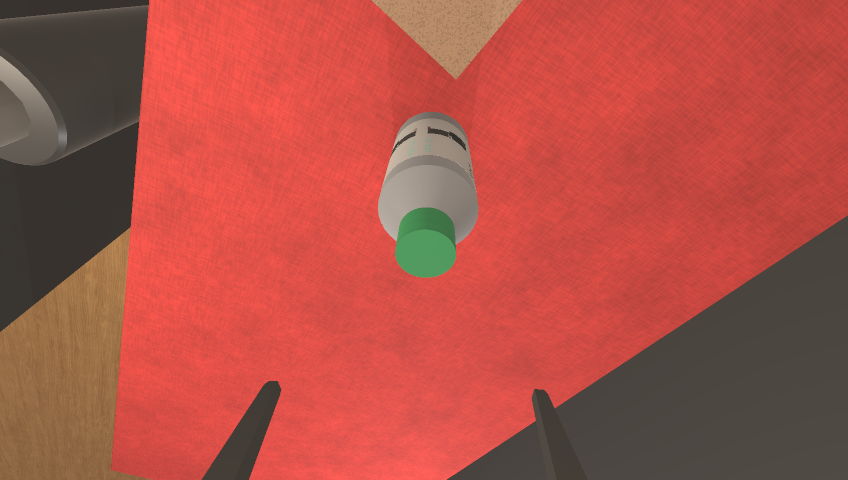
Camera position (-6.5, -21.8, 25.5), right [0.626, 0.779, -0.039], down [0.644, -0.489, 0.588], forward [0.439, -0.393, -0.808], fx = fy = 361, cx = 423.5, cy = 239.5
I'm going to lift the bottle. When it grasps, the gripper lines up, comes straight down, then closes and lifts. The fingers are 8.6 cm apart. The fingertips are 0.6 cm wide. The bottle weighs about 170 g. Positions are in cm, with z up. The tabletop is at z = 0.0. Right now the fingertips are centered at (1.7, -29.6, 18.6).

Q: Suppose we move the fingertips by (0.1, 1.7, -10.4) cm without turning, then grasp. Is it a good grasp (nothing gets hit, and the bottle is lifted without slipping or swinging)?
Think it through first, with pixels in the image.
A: Open fingertips: (367, 205) and (523, 207)
Their height above the table: 8.2 cm
Way in: clear.
The fingers overlap it by 4.4 cm from their tips.
Width at the pads: 5.4 cm
Once gripped, the pads press on it head-on.
Weight: about 170 g
Center of mass: (429, 181), 0.0 cm horizontally from the middle of where it's gripped
The pads can hold that.
Answer: Yes.

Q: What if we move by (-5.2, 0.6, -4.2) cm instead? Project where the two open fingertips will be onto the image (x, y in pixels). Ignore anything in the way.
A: (218, 209) and (452, 212)

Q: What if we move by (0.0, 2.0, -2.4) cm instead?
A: (335, 310) and (568, 316)
